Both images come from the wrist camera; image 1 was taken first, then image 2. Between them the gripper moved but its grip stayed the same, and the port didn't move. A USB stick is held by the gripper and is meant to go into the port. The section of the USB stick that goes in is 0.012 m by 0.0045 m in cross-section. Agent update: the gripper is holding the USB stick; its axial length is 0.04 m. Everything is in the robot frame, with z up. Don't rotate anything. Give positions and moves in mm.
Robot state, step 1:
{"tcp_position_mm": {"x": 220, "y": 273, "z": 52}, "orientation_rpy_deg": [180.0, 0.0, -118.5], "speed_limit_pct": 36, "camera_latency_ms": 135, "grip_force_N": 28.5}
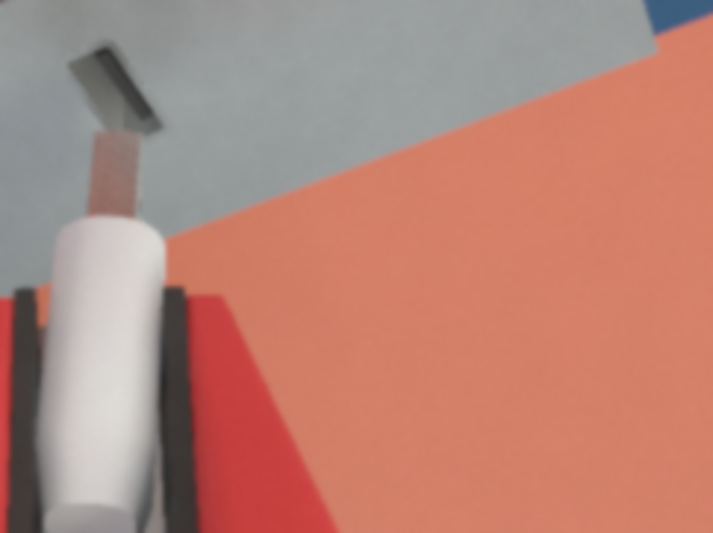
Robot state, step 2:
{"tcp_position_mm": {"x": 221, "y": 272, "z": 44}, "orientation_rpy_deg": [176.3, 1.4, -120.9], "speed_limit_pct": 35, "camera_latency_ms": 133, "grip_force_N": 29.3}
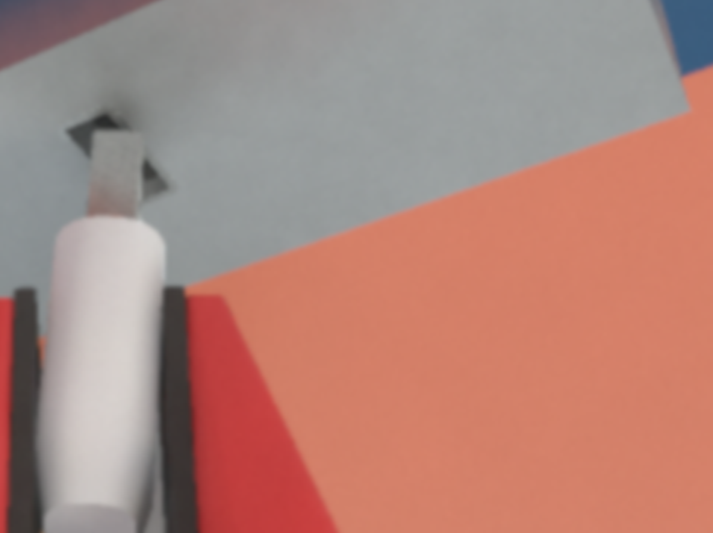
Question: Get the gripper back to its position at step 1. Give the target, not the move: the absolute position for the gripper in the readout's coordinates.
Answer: {"x": 220, "y": 273, "z": 52}
